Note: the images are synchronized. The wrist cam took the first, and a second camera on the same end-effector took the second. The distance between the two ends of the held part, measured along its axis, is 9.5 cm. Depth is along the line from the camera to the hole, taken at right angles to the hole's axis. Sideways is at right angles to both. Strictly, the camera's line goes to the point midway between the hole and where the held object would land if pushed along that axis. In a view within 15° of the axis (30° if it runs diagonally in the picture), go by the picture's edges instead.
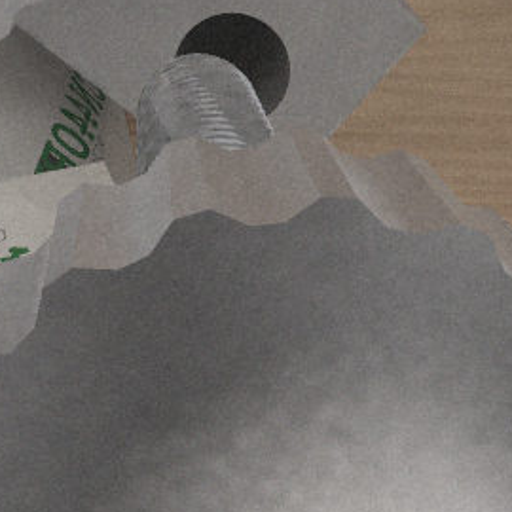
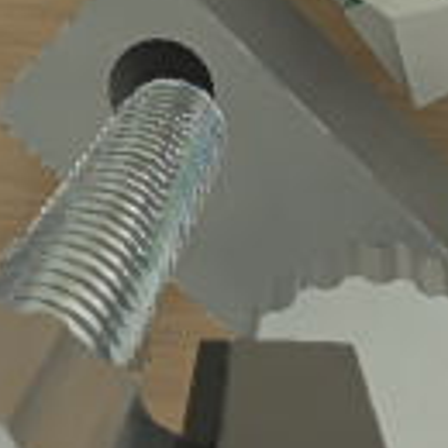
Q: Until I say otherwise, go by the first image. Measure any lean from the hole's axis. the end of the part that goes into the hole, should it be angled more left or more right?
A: right

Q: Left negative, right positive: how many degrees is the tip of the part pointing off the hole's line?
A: -3°

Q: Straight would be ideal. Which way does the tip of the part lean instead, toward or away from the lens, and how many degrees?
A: Away from the lens, 4°

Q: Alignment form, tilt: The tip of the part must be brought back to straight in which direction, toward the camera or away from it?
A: The tip must be brought back 4° toward the camera.

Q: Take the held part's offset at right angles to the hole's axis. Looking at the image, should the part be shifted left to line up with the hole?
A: No

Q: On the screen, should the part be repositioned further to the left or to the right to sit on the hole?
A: It should be repositioned further to the right.

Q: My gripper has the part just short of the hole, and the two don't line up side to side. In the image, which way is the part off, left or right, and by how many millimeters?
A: Left, 4.9 mm
